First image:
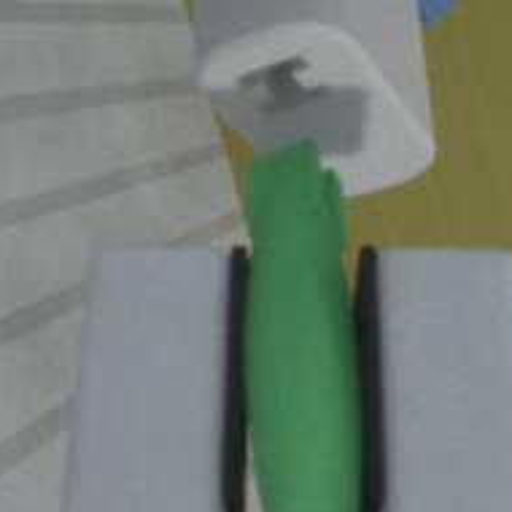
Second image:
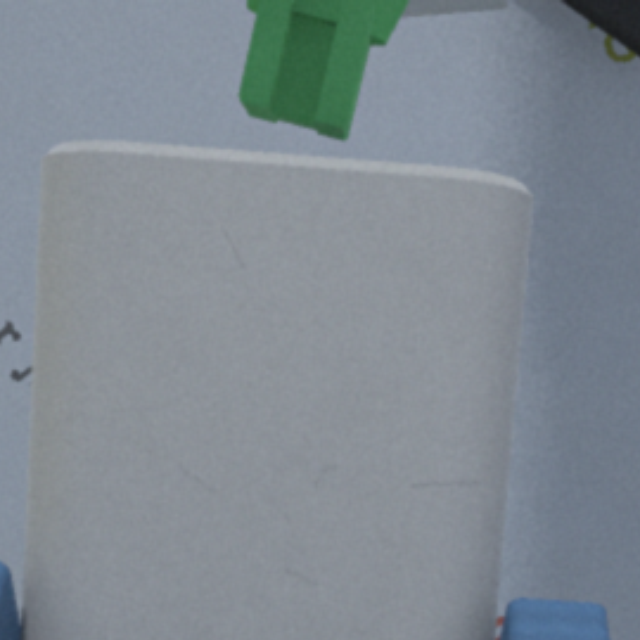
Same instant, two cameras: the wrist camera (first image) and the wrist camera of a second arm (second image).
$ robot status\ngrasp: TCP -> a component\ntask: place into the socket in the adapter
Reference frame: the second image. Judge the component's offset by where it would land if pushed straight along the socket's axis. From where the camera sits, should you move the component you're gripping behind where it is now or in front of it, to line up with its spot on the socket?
In front

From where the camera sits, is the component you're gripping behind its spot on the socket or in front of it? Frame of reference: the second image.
Behind

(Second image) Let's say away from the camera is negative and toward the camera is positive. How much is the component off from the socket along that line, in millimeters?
-3.0 mm

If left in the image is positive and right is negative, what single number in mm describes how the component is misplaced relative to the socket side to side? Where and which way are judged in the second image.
+7.8 mm

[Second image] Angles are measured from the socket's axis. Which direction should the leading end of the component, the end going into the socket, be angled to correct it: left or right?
right

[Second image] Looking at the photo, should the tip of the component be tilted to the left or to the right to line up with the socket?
To the right.

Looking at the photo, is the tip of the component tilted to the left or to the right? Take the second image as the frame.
To the left.

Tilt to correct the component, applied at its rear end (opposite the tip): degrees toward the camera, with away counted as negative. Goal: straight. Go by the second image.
-5.0°
